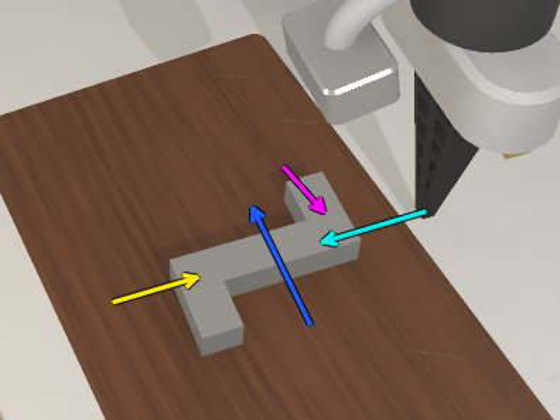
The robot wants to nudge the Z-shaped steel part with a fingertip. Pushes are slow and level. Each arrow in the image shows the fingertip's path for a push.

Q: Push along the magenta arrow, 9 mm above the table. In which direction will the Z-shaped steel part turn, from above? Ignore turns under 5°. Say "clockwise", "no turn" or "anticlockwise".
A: clockwise
